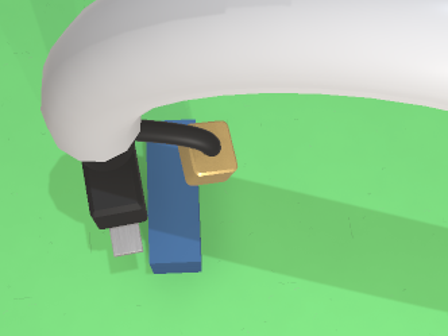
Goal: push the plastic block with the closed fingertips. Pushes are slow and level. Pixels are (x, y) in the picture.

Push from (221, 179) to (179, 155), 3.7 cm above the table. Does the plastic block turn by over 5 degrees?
Yes
